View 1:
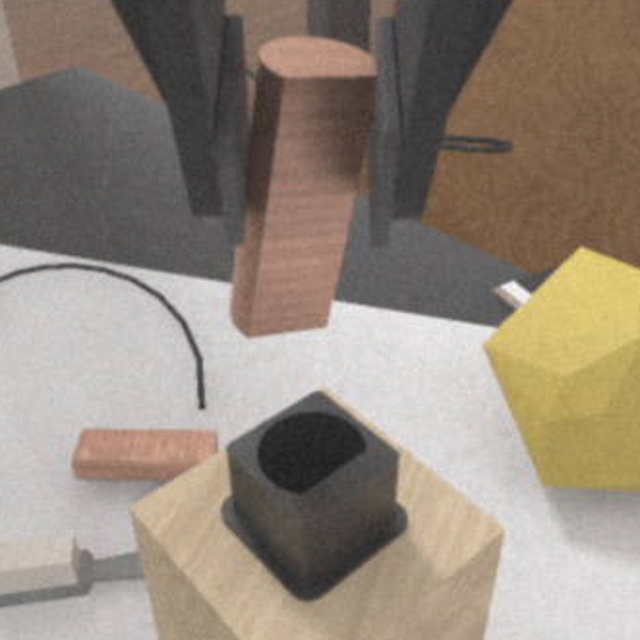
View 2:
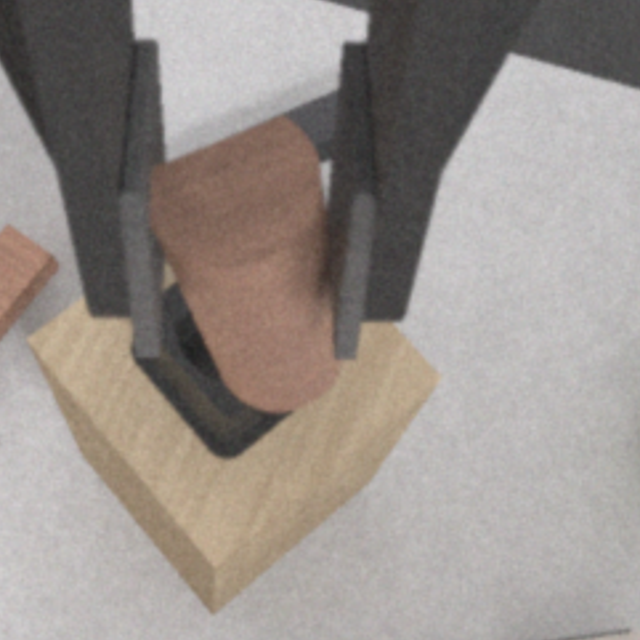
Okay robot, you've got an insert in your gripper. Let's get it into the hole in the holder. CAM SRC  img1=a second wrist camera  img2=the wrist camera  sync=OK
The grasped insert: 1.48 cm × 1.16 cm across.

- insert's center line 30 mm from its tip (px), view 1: x=308, y=133
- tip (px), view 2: x=280, y=350
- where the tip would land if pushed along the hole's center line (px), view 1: x=283, y=405
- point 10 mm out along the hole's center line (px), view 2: x=239, y=295
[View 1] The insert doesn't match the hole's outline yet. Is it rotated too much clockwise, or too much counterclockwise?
It's rotated too much clockwise.
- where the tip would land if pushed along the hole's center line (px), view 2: x=271, y=394
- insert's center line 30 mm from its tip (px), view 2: x=246, y=236
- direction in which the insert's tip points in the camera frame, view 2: [0.14, 0.30, 0.94]
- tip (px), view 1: x=279, y=314
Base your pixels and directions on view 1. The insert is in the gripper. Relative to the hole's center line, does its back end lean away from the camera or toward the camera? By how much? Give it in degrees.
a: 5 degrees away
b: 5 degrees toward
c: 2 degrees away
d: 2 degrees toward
d
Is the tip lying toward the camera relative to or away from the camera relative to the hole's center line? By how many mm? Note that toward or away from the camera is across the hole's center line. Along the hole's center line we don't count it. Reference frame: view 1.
away, 10.1 mm
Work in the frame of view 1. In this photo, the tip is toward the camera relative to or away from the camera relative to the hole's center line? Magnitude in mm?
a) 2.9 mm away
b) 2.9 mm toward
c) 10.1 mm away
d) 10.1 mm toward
c
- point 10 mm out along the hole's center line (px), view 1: x=311, y=403
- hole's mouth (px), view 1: x=312, y=451
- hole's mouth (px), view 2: x=237, y=322
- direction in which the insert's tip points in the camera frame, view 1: [-0.14, 0.79, 0.60]
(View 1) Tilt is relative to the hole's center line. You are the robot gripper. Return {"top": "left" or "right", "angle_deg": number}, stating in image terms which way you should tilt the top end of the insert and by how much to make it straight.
{"top": "left", "angle_deg": 9}
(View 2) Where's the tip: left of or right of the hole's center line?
right
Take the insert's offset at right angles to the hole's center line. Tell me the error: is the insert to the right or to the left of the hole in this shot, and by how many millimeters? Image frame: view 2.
To the right, 5.8 millimeters
